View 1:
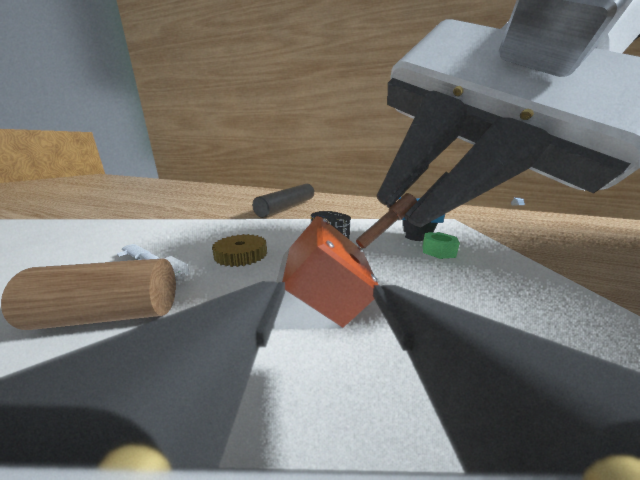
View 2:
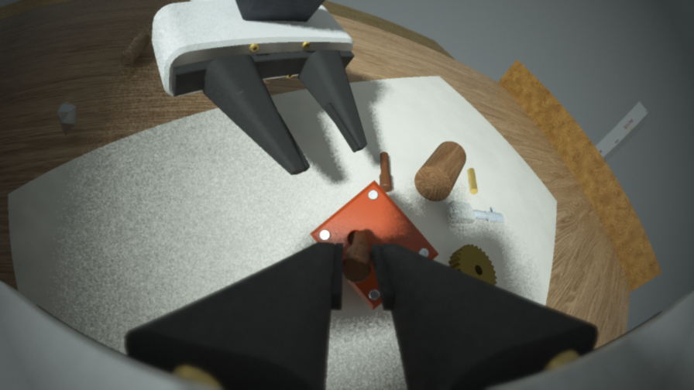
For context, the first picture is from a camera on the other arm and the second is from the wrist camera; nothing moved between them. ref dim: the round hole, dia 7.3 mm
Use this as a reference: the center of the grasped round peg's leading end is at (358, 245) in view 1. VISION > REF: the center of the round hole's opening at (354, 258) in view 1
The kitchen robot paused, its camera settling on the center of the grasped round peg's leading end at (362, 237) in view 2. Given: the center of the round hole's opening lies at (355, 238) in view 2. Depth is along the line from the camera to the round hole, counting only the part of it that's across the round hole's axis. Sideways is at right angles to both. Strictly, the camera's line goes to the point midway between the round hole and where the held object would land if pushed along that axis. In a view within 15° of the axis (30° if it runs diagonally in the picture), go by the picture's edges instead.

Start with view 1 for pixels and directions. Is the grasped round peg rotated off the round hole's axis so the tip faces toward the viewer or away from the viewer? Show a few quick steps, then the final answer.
If it were straight, the grasped round peg would be seen about 79° from end-on
It's seen about 97° from end-on
Its rear end leans 97 - 79 = 18° away from the viewer, so its tip points toward the viewer
Answer: Toward
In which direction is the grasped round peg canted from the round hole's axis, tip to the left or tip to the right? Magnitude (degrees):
Left, 5°
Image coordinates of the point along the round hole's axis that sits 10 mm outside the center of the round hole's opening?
(368, 244)
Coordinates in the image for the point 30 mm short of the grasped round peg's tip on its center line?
(402, 207)
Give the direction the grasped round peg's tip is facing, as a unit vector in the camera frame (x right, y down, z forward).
[-0.76, 0.65, -0.01]
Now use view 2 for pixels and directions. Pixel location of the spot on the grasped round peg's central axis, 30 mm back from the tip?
(357, 262)
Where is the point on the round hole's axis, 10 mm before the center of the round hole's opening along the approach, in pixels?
(353, 237)
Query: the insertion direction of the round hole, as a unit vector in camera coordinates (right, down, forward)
[0.11, 0.21, 0.97]
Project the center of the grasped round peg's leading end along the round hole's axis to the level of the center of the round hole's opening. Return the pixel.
(363, 237)
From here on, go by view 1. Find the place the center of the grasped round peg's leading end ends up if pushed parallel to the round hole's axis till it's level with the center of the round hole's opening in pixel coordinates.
(350, 253)
